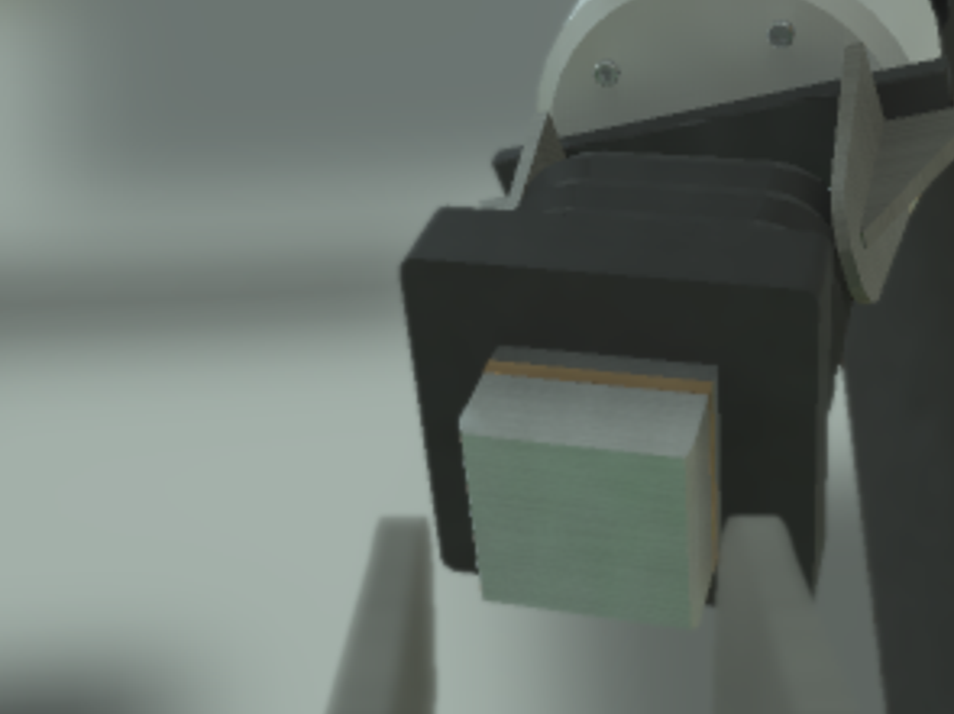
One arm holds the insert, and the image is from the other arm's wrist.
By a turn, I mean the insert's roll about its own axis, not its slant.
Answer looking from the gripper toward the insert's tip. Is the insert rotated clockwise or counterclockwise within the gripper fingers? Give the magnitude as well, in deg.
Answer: Counterclockwise, 15.6°
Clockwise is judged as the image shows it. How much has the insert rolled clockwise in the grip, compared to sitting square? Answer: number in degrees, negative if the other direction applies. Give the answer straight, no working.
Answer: 15.6
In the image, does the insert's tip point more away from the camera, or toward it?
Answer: Toward
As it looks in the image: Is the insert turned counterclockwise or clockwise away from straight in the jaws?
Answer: Clockwise
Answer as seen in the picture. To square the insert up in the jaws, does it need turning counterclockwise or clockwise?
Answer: Counterclockwise
